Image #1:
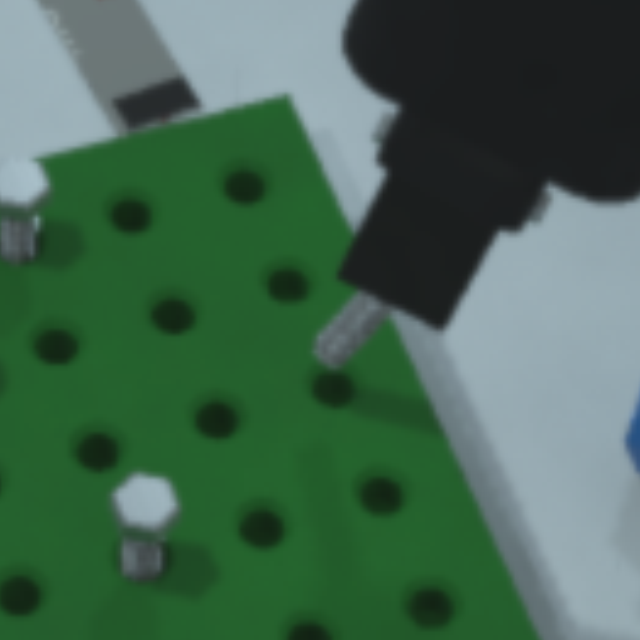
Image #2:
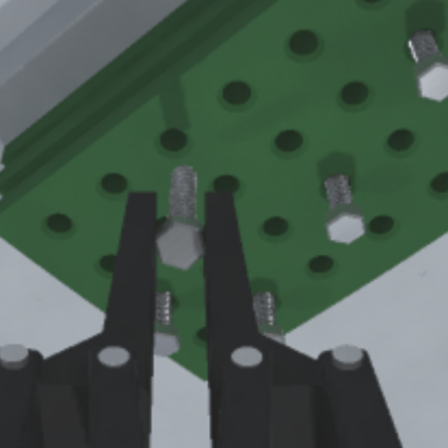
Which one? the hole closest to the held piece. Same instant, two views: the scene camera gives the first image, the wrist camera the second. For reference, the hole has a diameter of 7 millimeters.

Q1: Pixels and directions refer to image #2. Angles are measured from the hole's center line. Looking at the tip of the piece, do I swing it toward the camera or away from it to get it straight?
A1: Toward
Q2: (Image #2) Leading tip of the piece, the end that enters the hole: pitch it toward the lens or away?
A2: Toward the lens
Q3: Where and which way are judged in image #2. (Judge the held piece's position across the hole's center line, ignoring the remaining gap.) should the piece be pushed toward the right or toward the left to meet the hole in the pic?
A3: toward the left
